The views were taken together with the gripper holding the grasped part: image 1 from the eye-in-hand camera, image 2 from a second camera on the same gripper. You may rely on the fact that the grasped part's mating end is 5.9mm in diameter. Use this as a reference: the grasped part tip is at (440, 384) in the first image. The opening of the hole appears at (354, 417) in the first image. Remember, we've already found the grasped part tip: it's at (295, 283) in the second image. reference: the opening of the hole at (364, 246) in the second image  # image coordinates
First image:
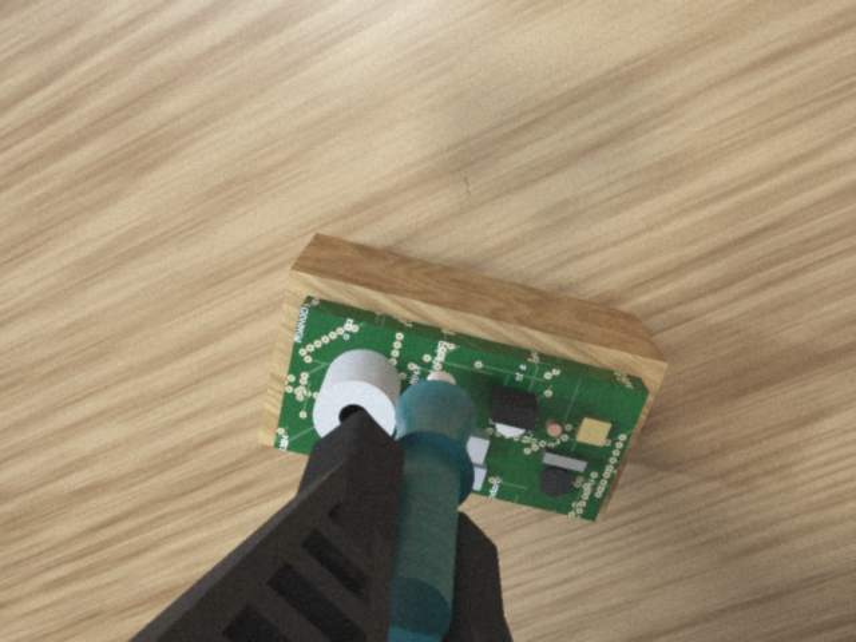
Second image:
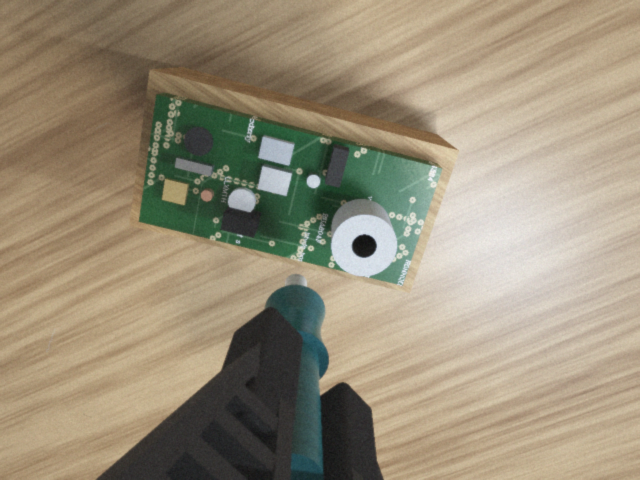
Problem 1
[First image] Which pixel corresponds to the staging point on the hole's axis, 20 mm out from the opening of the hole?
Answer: (339, 473)
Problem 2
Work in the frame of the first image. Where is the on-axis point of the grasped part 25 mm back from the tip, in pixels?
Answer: (431, 445)
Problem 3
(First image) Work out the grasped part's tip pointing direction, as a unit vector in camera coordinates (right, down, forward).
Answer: [0.08, -0.32, 0.94]
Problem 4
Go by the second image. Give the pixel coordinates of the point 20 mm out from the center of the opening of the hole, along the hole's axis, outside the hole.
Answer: (369, 277)
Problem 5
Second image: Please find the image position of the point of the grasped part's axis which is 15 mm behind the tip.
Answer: (294, 312)
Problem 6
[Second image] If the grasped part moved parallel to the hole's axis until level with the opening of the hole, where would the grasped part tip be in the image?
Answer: (296, 278)
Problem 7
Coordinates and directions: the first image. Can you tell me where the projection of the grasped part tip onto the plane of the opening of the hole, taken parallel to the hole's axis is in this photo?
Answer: (440, 377)
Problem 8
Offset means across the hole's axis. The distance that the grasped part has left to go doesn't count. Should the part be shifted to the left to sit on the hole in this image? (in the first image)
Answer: Yes
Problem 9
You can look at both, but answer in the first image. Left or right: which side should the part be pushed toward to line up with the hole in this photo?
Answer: left
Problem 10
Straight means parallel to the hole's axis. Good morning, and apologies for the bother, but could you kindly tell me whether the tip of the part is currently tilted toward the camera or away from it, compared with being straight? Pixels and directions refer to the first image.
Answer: Away
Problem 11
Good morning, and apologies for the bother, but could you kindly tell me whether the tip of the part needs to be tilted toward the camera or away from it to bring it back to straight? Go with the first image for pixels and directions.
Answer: Toward
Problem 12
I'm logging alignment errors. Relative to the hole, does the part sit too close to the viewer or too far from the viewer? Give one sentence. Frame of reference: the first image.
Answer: It sits too close to the viewer.
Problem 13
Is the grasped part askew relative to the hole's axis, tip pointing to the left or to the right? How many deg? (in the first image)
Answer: 3 degrees right
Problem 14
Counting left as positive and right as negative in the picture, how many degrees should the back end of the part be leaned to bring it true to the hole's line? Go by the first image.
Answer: -3°
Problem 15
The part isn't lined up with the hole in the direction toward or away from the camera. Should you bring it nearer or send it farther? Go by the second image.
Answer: Nearer
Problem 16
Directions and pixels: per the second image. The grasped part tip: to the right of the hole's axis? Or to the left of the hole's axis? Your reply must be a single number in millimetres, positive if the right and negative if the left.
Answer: -18
